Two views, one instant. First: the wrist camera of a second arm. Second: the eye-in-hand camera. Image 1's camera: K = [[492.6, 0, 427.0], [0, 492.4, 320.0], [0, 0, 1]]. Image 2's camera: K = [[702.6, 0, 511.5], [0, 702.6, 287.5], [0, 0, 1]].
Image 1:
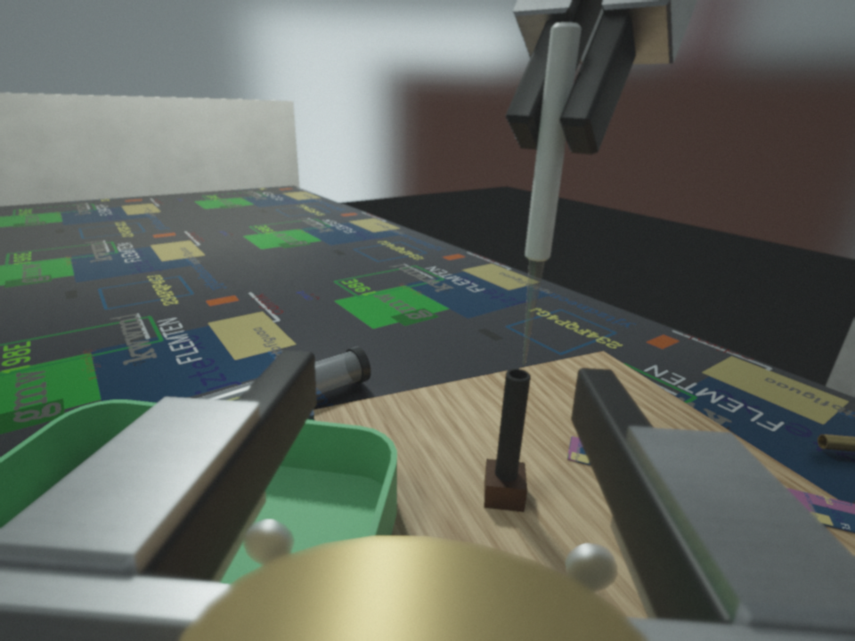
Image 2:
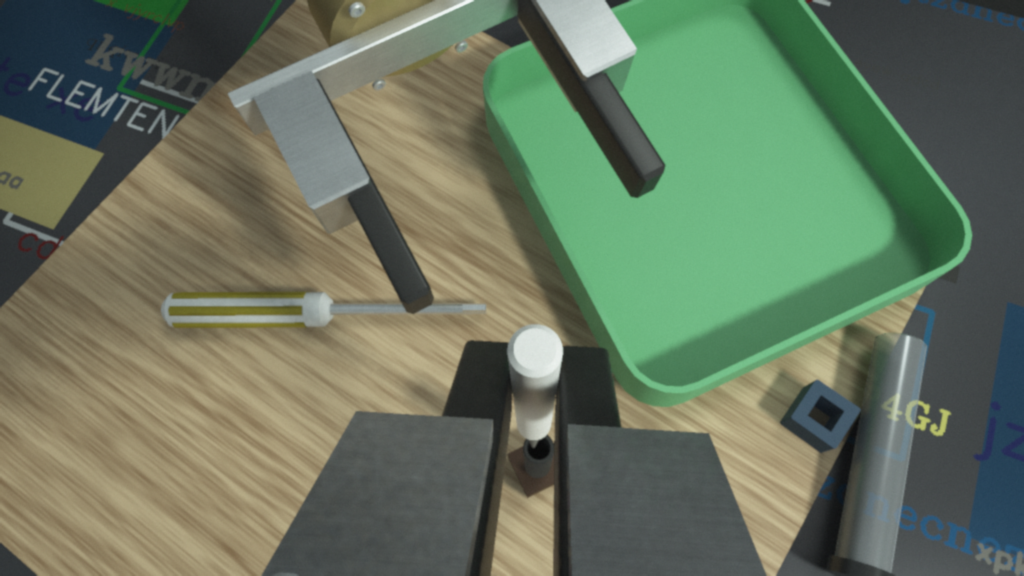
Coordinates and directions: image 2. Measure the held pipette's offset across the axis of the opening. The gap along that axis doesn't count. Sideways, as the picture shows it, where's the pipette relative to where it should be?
Too far left
